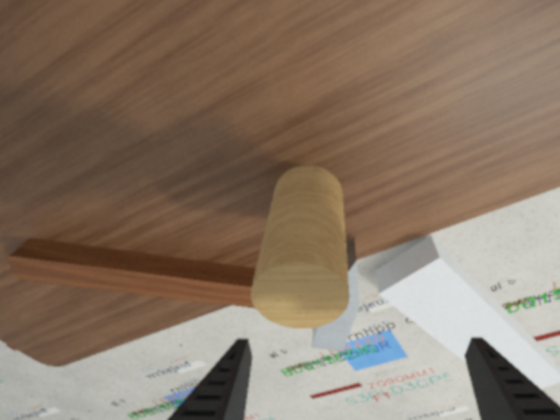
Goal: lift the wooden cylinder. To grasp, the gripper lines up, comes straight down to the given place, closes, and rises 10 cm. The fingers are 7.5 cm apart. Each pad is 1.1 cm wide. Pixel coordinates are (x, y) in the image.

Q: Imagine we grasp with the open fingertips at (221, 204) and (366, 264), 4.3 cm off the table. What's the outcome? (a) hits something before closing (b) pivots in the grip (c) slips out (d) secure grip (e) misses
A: d
